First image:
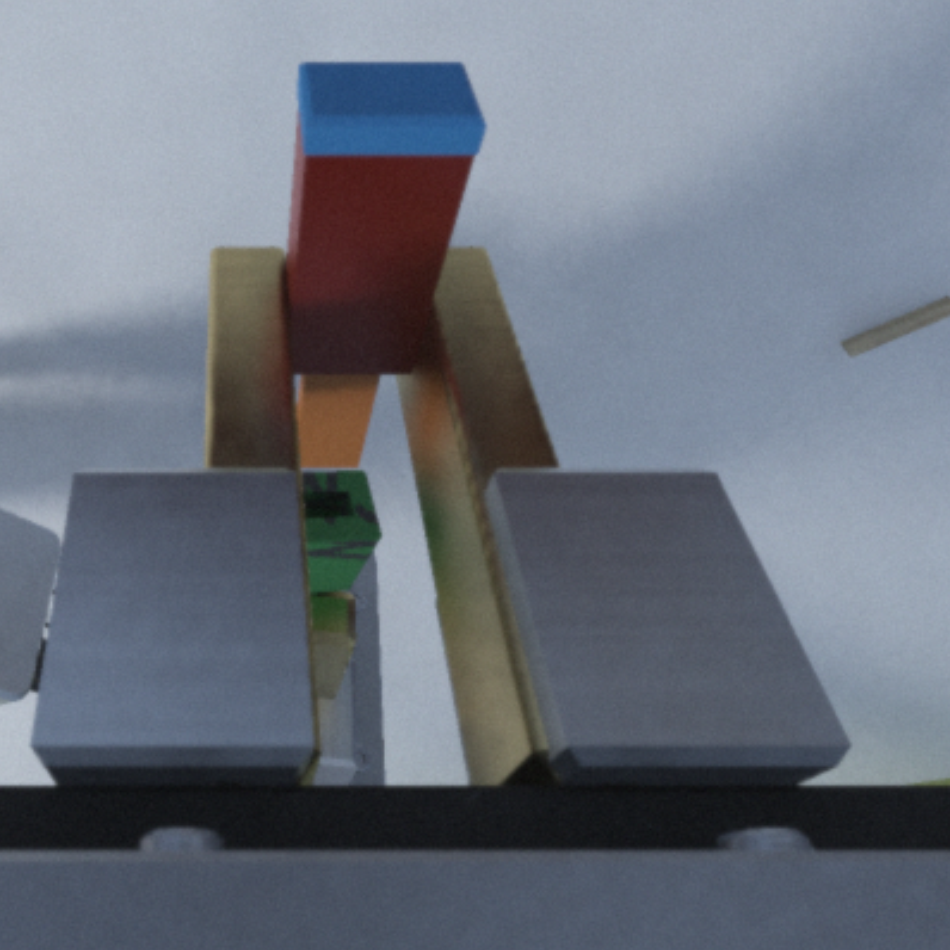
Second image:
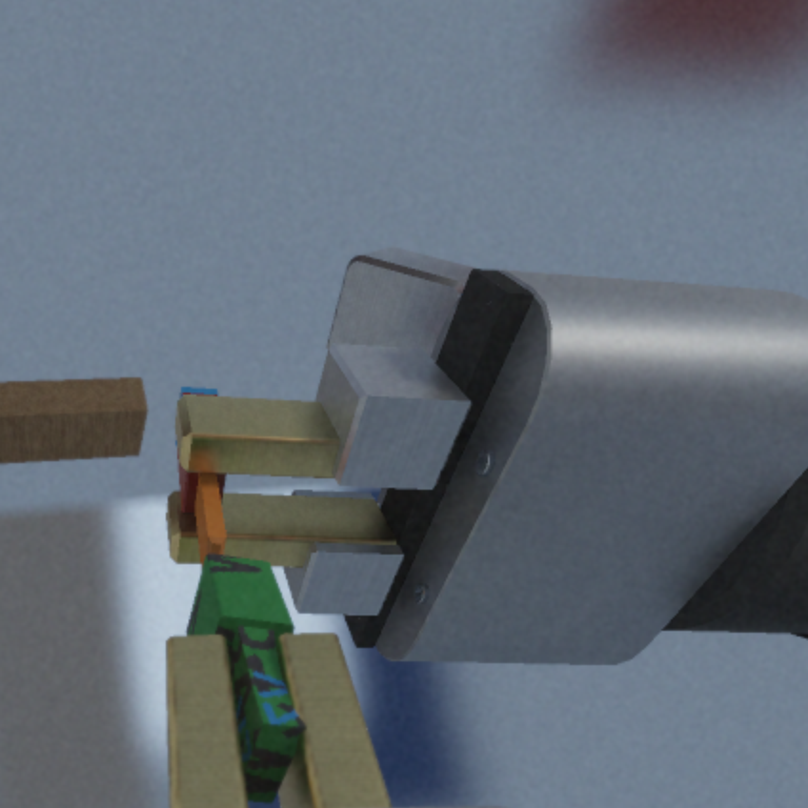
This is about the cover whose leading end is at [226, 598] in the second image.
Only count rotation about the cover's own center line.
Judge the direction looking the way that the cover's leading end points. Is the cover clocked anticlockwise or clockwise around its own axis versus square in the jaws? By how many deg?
11° clockwise
